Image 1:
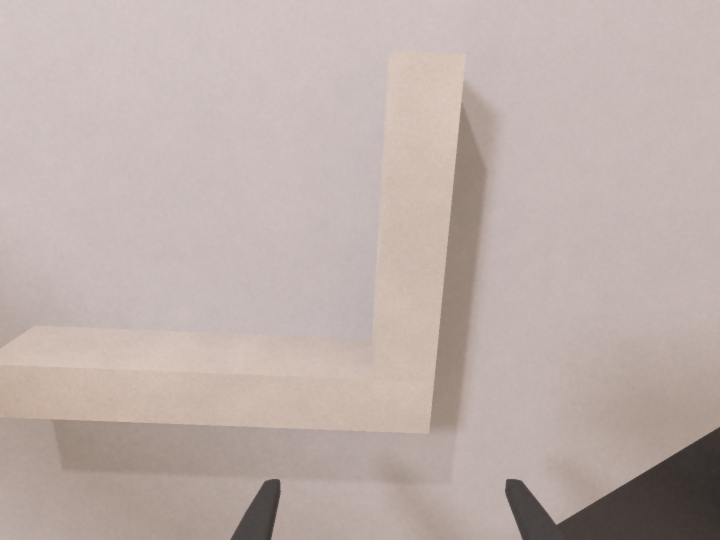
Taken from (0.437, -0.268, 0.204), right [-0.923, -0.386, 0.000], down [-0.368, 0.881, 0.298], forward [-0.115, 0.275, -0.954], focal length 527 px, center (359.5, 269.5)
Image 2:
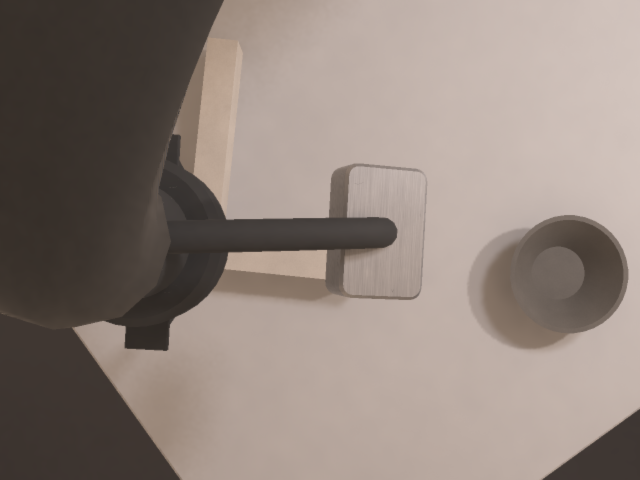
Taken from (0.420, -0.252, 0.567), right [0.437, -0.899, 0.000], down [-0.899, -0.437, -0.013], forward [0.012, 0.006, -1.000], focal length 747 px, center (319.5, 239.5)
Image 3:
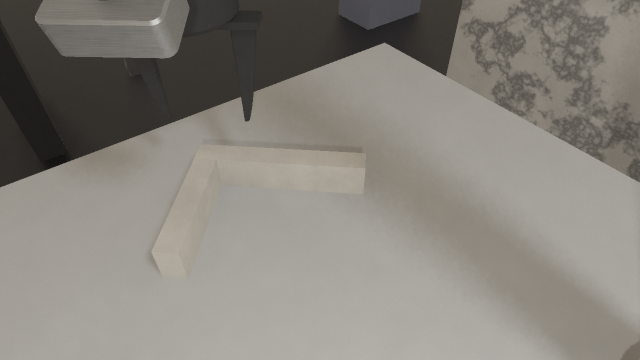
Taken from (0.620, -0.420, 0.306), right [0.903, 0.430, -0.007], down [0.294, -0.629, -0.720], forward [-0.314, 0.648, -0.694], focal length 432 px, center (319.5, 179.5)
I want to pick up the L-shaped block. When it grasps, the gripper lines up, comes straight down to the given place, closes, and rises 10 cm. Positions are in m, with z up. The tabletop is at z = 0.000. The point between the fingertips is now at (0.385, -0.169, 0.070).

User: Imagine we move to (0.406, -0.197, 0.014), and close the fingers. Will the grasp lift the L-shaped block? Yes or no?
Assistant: Yes

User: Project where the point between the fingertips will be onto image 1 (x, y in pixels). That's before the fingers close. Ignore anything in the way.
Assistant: (362, 314)
